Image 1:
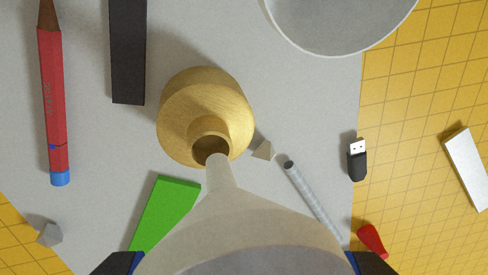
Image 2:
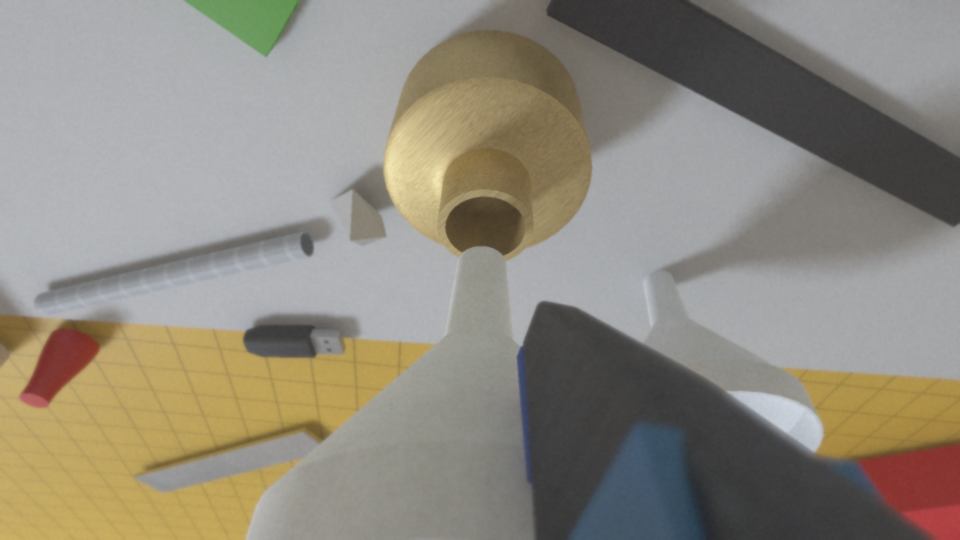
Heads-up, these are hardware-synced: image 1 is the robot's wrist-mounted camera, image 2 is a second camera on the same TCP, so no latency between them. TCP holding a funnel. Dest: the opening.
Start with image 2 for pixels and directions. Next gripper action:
Shift the funnel 2.2 mm closer to the camera. Then push it straight in.
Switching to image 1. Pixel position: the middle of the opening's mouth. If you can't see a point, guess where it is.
(210, 151)
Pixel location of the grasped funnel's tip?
(217, 162)
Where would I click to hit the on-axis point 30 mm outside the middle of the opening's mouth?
(217, 192)
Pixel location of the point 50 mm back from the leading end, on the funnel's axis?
(235, 256)
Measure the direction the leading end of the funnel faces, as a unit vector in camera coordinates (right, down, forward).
[-0.19, -0.52, 0.83]
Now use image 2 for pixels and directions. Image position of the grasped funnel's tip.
(481, 264)
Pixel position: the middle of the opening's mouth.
(485, 229)
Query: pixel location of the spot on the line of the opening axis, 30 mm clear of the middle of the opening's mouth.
(481, 327)
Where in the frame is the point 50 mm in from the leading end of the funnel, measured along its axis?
(473, 482)
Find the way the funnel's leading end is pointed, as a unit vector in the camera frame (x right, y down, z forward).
[0.03, -0.69, 0.72]
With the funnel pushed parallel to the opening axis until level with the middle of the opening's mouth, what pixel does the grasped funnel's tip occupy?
(482, 236)
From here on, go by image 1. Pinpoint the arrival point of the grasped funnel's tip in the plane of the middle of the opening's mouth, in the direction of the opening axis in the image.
(215, 150)
